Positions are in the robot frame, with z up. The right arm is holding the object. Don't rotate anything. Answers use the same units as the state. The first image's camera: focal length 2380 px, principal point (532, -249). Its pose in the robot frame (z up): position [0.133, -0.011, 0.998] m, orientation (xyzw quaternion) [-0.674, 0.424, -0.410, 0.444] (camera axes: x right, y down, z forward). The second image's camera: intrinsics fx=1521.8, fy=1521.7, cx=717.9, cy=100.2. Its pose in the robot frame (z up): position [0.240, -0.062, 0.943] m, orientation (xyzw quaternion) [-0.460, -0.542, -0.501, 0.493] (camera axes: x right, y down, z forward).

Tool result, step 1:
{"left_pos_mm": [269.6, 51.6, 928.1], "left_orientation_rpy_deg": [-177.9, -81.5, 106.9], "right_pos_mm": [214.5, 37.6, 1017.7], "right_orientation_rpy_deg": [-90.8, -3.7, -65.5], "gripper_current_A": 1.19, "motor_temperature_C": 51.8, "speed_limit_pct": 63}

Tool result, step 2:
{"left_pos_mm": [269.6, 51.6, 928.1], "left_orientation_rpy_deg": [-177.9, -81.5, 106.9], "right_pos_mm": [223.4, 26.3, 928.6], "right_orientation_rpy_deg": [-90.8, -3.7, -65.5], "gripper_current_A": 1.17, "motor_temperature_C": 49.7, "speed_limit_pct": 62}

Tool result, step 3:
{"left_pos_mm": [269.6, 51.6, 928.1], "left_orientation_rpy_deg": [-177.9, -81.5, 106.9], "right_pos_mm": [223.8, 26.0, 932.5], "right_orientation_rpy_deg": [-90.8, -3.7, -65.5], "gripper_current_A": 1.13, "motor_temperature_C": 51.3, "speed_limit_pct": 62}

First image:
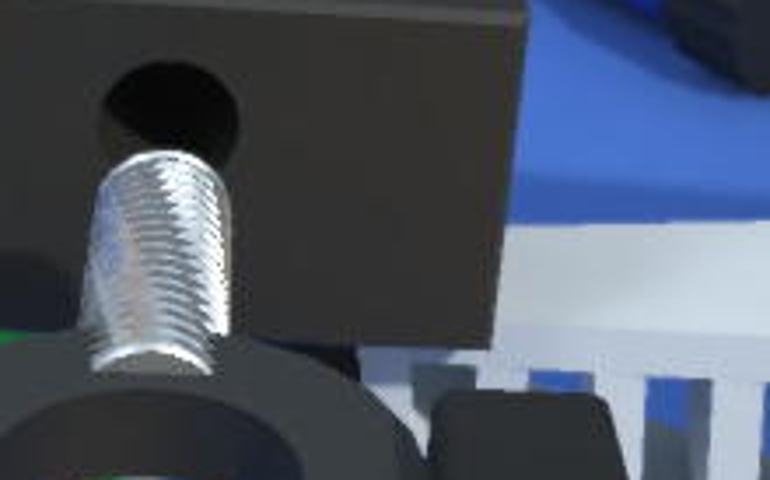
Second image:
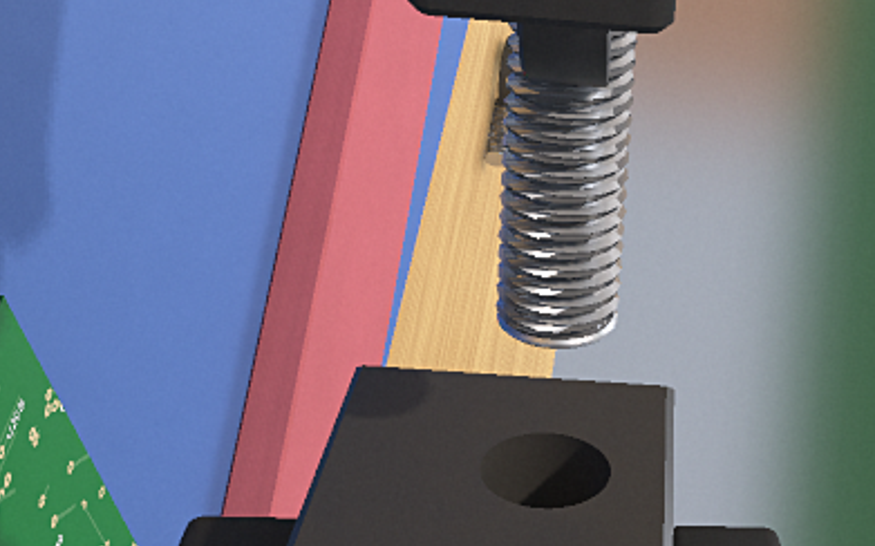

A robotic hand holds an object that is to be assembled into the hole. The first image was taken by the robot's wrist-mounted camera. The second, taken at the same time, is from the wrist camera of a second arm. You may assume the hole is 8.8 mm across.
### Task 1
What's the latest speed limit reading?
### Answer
62%

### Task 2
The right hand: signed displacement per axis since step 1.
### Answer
[9.3, -11.6, -85.2]

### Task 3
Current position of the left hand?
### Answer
[269.6, 51.6, 928.1]

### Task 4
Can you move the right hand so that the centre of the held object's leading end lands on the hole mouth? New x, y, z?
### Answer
[234.2, 30.8, 932.2]

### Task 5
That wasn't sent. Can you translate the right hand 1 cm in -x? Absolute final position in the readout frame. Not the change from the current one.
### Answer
[213.8, 26.0, 932.5]
